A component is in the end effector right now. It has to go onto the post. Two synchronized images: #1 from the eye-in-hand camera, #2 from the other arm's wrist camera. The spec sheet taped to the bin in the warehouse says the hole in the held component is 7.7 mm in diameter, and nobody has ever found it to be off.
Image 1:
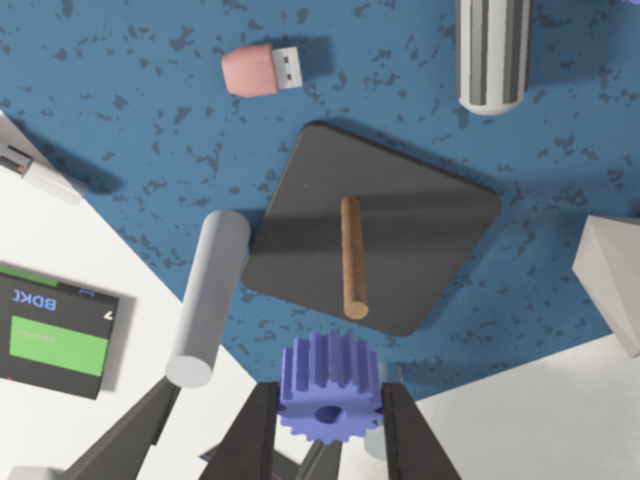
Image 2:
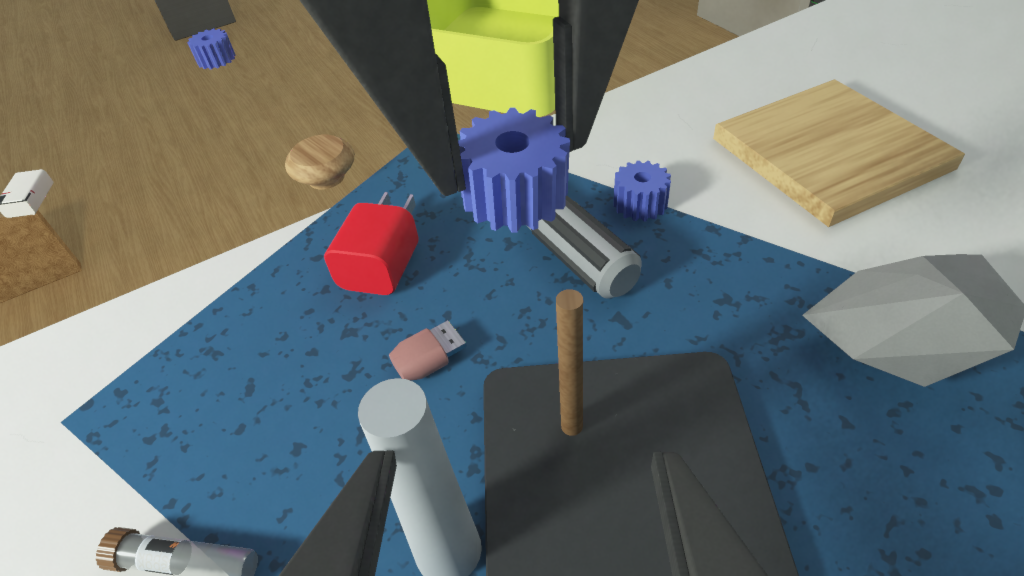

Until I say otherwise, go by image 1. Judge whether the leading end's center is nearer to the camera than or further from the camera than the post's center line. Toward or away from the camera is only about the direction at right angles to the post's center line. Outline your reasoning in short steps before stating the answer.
Image 1: leading end at (329, 362), post at (356, 310)
Image 2: leading end at (514, 194), post at (569, 299)
Let g be the gap along the axis, d the offset away from image 1's camera, and s the offset to the right in image 1
s ≈ -8.1 mm
In image 1 it looks 13.1 mm out along the axis: 0.67 g + 0.74 d + 0.02 s = 13.1
In image 2 it looks 25.5 mm out along the axis: 0.66 g - 0.65 d + 0.38 s = 25.5
Solving: g = 32.2 mm, d = -11.3 mm
Answer: Nearer
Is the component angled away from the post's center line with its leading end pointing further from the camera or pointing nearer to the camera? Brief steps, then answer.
If it were straight, the component would be seen about 47° from end-on
It's seen about 51° from end-on
Its rear end leans 51 - 47 = 4° further from the camera, so its leading end points nearer to the camera
Answer: Nearer
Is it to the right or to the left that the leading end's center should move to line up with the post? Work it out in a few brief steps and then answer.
Leading end at (329, 362), post at (356, 310)
Gap along the axis ≈ 32.1 mm
Pushed straight on, it lands at (329, 284)
Its miss has a component of 26.0 px to the left
Scale that way ≈ 3.19 px/mm
Offset = 26.0 / 3.19 = 8.2 mm
Answer: Right
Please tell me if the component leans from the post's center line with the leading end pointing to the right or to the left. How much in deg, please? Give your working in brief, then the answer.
Leading end at (329, 362)
10 mm back along its center line: (329, 394)
If it were straight, that would be at (329, 392)
The difference has a component of 0.5 px to the right
At about 4.04 px/mm, that's 0.5 / 4.04 = 0.1 mm
Its rear end leans asin(0.1 / 10) = 1° that way, so its leading end points to the left
Answer: Left, 1°
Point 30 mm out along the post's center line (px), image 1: (360, 384)
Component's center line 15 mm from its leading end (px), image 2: (512, 144)
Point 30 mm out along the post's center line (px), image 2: (567, 215)
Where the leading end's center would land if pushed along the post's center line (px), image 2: (523, 285)
